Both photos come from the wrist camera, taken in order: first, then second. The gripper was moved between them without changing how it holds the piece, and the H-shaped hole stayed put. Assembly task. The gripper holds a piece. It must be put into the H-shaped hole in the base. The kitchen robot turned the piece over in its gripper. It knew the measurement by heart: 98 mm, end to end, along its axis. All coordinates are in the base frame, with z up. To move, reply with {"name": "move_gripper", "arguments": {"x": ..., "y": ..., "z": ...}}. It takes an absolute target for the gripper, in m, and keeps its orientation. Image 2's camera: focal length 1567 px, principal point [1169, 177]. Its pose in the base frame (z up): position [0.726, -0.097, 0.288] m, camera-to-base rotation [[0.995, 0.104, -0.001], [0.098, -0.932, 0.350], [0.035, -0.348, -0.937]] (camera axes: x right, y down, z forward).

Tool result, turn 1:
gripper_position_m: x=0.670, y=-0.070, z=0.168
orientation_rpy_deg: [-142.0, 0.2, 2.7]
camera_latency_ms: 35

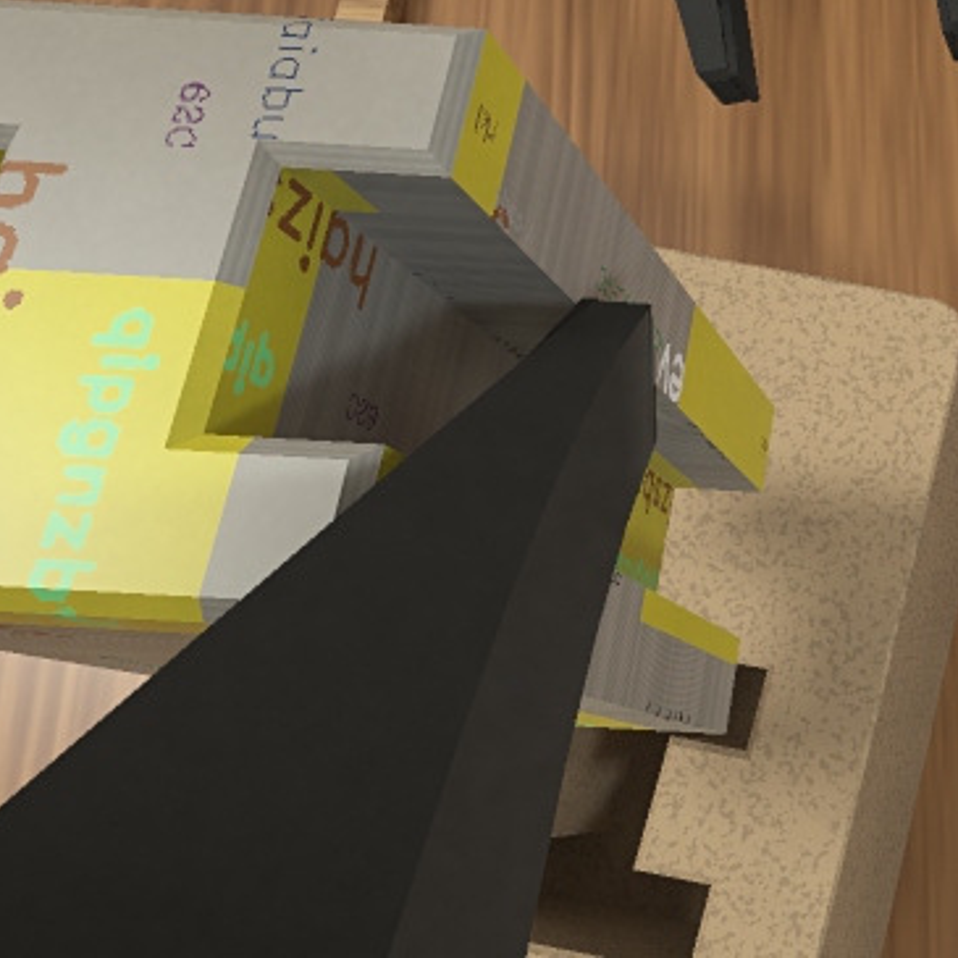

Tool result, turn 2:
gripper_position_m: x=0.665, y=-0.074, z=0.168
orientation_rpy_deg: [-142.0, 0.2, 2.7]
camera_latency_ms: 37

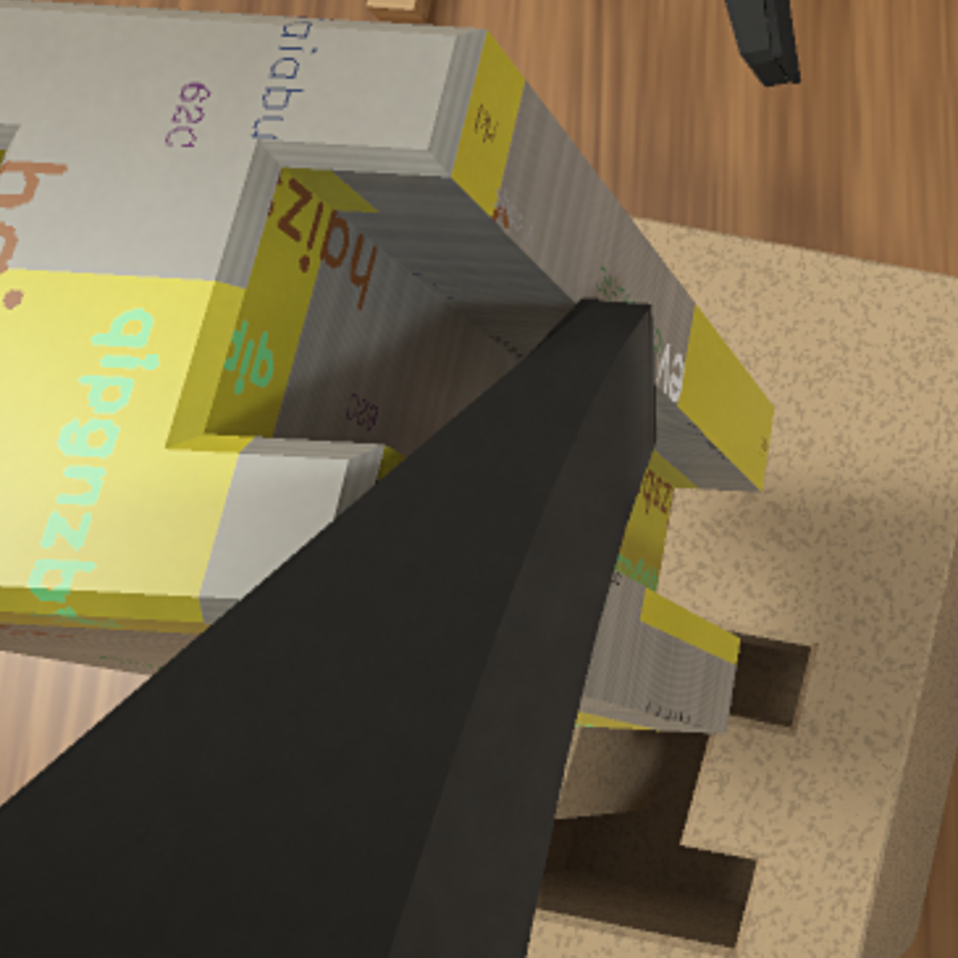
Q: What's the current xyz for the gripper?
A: x=0.665, y=-0.074, z=0.168
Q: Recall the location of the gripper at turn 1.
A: x=0.670, y=-0.070, z=0.168
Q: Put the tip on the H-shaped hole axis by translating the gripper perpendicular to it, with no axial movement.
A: {"name": "move_gripper", "arguments": {"x": 0.665, "y": -0.097, "z": 0.168}}
